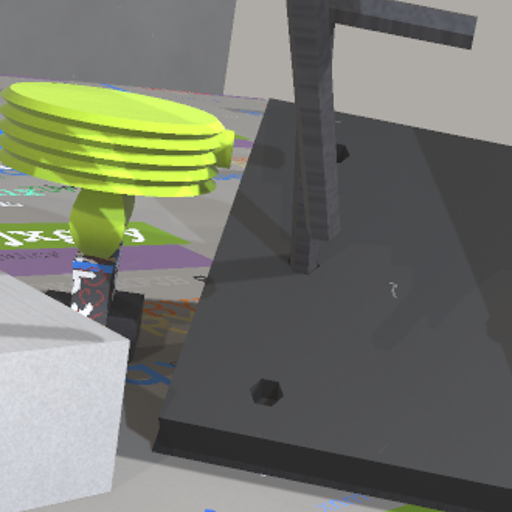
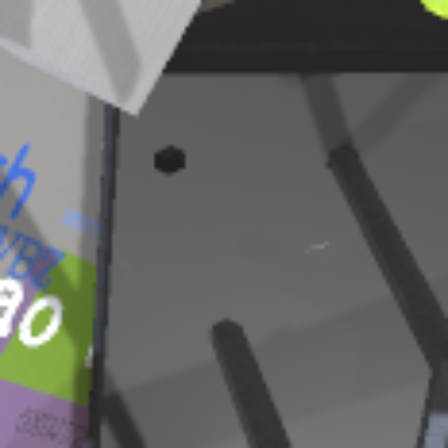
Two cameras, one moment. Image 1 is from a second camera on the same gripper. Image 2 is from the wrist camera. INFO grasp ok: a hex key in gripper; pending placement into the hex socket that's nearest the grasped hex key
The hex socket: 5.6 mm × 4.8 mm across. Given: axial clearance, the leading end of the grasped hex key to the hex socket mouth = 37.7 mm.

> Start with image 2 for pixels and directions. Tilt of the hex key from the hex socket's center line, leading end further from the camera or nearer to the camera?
Further

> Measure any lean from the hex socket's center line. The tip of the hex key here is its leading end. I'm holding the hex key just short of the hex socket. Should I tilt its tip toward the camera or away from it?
Toward the camera.

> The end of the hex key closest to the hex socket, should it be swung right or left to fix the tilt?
It should be swung right.

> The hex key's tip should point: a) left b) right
b

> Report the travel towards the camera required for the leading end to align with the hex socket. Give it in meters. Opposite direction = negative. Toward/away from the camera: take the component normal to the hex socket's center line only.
+0.0072

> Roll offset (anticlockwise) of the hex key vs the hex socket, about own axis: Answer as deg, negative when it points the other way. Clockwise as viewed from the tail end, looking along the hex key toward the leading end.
-0.3
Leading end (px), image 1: [323, 230]
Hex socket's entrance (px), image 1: [266, 392]
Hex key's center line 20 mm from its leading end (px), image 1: [315, 115]
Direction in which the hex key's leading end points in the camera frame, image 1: [0.00, 0.60, 0.80]
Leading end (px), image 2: [225, 332]
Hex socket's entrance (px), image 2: [170, 160]
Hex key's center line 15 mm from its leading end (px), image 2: [248, 391]
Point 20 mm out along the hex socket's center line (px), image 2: [188, 224]
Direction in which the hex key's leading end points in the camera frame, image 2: [-0.01, -0.38, 0.92]
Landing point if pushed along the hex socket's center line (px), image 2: [185, 195]
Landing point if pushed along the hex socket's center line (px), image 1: [311, 385]

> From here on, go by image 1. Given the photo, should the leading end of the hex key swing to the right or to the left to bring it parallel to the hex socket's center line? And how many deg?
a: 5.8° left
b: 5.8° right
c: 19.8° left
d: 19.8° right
a

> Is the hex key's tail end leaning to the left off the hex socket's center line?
Yes
